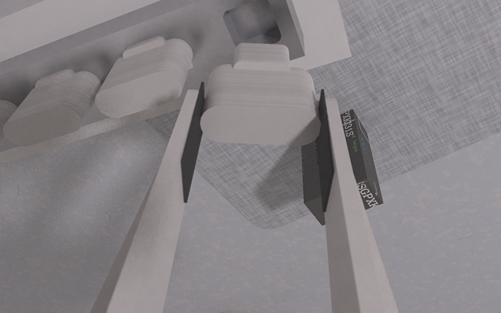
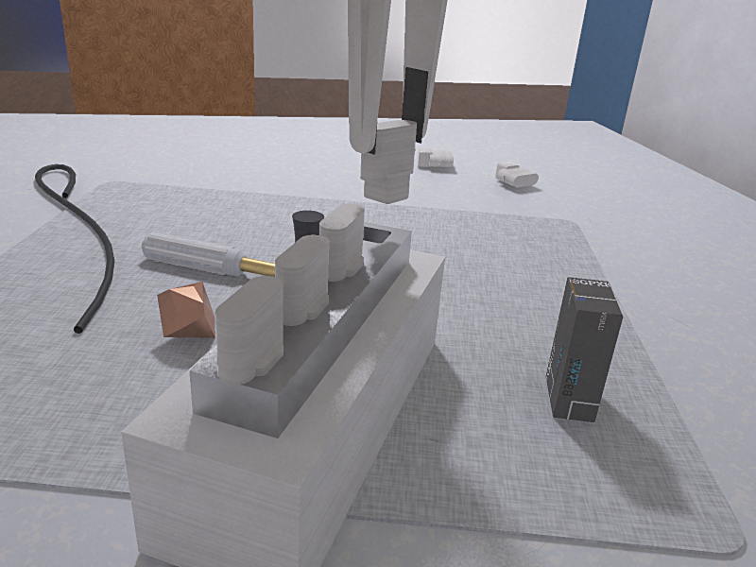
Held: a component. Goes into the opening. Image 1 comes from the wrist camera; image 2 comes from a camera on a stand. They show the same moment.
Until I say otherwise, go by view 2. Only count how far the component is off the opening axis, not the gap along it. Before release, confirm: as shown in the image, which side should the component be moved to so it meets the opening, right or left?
Left
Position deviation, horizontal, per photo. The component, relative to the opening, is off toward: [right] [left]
Right
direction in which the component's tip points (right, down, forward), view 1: [0.02, -0.61, 0.80]
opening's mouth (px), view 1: [252, 27]
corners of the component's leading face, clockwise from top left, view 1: [237, 42], [287, 45], [283, 89], [236, 87]
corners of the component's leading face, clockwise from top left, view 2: [362, 196], [384, 191], [409, 198], [387, 204]
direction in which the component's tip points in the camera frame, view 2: [-0.05, 0.91, 0.40]
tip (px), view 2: [386, 197]
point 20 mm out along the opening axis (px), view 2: [373, 196]
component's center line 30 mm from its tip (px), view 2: [389, 135]
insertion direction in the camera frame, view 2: [-0.06, 0.89, 0.45]
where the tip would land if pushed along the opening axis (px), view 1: [263, 39]
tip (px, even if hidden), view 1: [261, 66]
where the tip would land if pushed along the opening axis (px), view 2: [383, 235]
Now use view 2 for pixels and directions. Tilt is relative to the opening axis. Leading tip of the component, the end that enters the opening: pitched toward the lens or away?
Toward the lens
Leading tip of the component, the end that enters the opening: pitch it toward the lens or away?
Away
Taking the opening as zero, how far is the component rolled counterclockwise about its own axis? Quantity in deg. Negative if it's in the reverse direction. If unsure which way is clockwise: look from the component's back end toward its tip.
-24
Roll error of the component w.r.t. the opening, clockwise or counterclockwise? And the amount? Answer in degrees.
clockwise, 24 deg
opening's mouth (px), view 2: [371, 234]
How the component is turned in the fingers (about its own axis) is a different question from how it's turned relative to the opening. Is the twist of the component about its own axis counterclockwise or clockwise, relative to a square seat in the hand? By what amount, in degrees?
0 deg
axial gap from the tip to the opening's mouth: 20.0 mm
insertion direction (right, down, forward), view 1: [0.05, -0.64, 0.76]
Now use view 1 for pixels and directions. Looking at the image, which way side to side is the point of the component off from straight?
Left
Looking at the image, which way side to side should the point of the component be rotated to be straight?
Right
